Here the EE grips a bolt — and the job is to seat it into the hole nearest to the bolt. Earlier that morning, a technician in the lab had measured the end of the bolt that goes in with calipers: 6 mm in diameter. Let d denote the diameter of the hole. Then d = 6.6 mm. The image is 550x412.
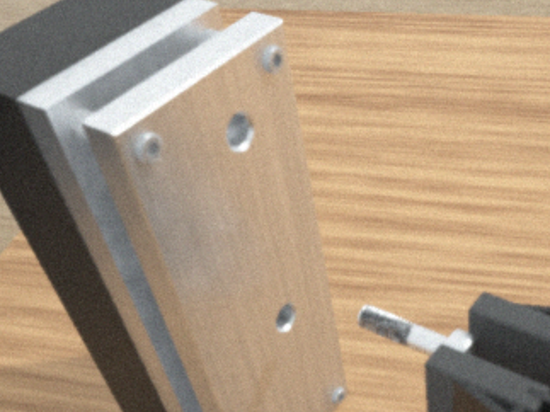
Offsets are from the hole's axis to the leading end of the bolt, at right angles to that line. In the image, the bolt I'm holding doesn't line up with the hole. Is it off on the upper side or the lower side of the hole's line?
upper
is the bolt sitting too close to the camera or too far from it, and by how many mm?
too far from the camera, 1.5 mm
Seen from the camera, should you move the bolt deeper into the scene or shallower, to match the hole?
Shallower
